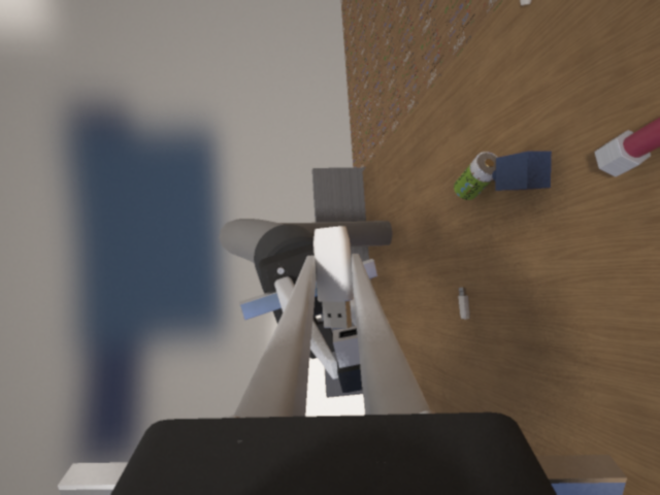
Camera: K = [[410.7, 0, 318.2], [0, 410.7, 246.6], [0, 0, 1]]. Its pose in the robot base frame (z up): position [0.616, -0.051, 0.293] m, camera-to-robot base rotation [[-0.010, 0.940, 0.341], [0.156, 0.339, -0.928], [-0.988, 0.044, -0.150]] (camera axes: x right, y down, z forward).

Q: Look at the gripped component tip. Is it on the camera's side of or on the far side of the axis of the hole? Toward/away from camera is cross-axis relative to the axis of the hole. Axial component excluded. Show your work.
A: Leading end at [337, 327], hole at [353, 332]
Gap along the axis ≈ 6.5 mm
Pushed straight in, it lands at [341, 340]
Its miss has a component of 5.0 px towards the camera
Scale that way ≈ 1.0 px/mm
Offset = 5.0 / 1.0 = 5.0 mm
Answer: camera's side
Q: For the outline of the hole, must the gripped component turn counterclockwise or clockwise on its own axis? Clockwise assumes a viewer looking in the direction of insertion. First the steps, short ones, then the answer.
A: Across its leading end, its midline runs from [326, 327] to [349, 327]
Matched to the hole, that would run from [324, 328] to [351, 326]
So it's rolled about 27° clockwise
Answer: counterclockwise
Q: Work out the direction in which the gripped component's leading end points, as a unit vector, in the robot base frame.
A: [0.93, 0.37, -0.03]
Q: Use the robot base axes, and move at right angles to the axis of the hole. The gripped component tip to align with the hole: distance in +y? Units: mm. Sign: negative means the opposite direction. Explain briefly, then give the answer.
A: Move right ≈ 6.5 mm, along [-0.25, 0.08, -0.97]
Move away from the camera ≈ 5.0 mm, along [0.12, -0.99, -0.11]
y: 6.5 × 0.08 + 5.0 × -0.99 = -4.4 mm
Answer: -4.4
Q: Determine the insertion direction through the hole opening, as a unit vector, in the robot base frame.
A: [0.96, 0.14, -0.24]
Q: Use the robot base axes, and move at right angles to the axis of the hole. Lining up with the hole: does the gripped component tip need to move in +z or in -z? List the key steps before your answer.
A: Move right ≈ 6.5 mm, along [-0.25, 0.08, -0.97]
Move away from the camera ≈ 5.0 mm, along [0.12, -0.99, -0.11]
z: 6.5 × -0.97 + 5.0 × -0.11 = -6.9 mm
Answer: -z
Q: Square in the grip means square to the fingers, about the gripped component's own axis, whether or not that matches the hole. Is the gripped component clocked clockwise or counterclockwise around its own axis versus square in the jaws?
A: clockwise
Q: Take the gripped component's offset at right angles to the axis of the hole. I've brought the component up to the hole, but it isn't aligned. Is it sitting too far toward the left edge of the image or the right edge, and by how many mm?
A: The left edge, 6.5 mm
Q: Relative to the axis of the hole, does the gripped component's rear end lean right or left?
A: right
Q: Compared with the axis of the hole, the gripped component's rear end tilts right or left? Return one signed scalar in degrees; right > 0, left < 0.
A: 10
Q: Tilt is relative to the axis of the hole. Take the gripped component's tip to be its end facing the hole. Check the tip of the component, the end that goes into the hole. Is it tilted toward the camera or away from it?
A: Toward the camera
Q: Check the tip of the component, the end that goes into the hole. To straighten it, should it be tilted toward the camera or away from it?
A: Away from it
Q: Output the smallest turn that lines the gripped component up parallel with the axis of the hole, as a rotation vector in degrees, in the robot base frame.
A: [-5, 11, -13]
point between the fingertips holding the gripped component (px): [333, 264]
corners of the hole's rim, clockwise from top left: [340, 332], [367, 326], [367, 331], [340, 337]
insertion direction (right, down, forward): [0.25, 0.94, 0.23]
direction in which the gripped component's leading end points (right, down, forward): [0.08, 1.00, -0.02]
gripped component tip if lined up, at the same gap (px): [350, 319]
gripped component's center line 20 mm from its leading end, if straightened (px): [327, 286]
